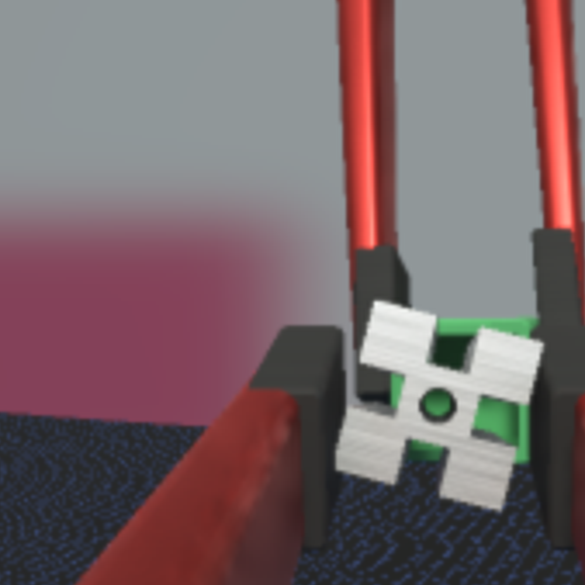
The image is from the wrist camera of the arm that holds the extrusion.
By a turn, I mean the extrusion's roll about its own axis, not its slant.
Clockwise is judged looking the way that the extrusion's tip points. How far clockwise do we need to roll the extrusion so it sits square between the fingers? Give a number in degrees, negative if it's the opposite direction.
-14
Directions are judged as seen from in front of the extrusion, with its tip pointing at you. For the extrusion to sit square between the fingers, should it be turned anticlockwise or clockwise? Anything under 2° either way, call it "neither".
clockwise
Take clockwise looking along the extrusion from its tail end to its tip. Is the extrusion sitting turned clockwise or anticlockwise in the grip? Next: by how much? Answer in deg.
clockwise, 14°
